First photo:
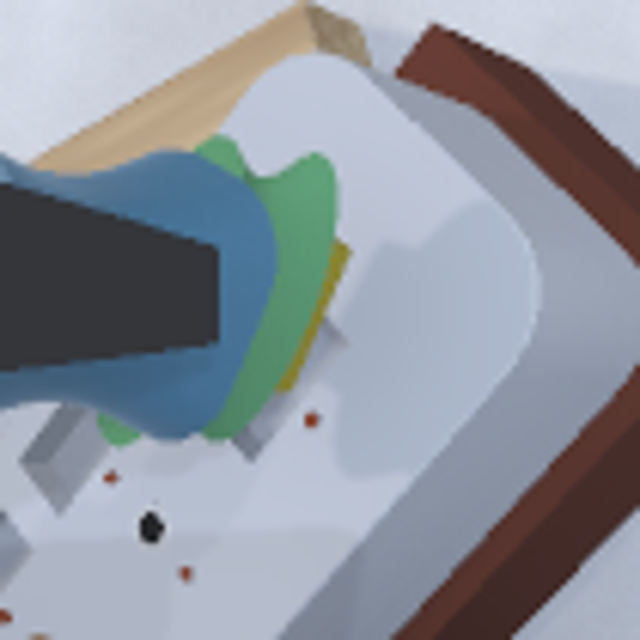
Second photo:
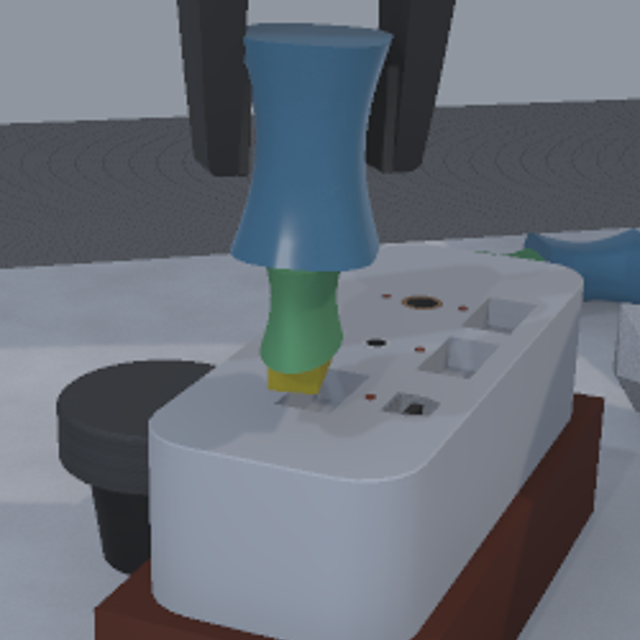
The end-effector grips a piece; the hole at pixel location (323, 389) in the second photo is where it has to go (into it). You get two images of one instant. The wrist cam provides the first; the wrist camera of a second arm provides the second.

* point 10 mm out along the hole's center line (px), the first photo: [226, 370]
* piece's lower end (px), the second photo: [300, 376]

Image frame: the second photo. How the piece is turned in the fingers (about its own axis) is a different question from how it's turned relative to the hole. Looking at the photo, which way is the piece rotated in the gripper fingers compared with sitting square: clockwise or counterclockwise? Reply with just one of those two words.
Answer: clockwise

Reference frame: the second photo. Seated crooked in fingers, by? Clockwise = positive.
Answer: +28°
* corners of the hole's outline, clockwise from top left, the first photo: [295, 283], [349, 342], [250, 464], [201, 405]
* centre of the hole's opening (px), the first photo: [273, 374]

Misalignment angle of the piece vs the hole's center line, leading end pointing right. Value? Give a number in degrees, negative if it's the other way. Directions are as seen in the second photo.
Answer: -1

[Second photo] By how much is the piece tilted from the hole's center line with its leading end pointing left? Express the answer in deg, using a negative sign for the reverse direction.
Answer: 1

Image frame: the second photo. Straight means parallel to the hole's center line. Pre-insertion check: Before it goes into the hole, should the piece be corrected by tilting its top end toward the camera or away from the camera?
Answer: Its top end should be tilted 3° toward the camera.

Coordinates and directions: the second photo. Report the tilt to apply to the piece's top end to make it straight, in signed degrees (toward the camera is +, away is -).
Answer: +3°
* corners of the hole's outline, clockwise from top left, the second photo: [274, 403], [318, 366], [370, 375], [329, 414]

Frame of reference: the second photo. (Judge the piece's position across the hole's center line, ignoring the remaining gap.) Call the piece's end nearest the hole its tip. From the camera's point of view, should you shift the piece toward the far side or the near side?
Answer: The far side
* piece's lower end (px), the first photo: [295, 304]
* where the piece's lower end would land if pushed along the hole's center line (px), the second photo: [300, 409]
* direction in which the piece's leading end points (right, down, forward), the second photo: [-0.05, 0.94, 0.35]

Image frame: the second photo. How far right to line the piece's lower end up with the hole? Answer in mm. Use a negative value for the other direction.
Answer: 4.3

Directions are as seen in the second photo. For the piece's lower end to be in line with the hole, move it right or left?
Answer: right
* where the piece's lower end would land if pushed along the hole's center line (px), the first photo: [325, 309]

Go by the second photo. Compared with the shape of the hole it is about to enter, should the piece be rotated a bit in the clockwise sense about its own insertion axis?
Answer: Yes

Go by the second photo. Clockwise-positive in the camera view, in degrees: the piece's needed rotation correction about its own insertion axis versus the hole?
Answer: 15°
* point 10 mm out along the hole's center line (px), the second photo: [324, 339]

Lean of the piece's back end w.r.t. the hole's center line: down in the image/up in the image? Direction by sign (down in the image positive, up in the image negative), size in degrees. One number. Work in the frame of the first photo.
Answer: 3
